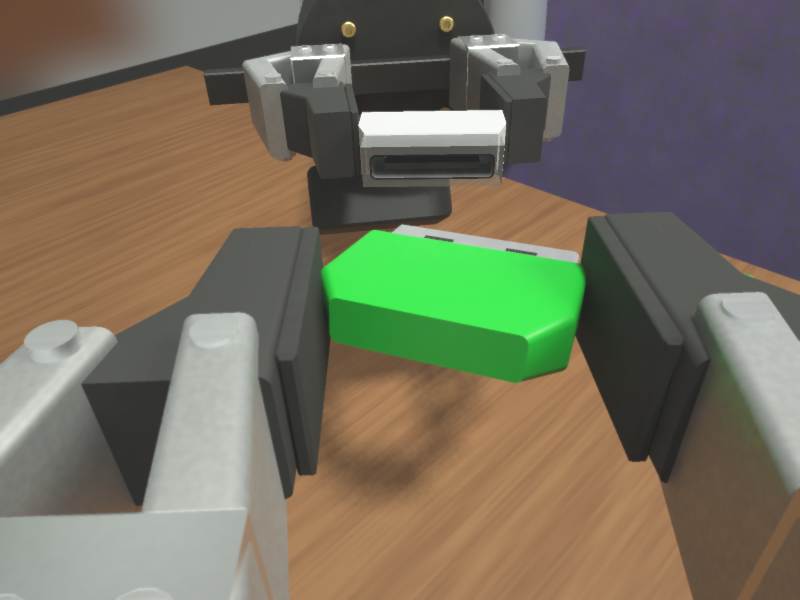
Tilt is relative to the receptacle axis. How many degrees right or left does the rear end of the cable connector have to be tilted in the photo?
17° right.
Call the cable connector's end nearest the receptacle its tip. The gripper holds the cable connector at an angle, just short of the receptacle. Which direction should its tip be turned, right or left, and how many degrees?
Left, 17 degrees
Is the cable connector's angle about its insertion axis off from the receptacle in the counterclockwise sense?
No.
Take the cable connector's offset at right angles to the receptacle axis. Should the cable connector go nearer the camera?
No
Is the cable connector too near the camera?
Yes
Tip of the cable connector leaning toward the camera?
No
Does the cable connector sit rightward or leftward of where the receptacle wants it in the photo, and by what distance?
Rightward, 9 mm
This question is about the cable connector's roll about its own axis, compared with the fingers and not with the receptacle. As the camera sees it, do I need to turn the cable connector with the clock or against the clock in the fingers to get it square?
against
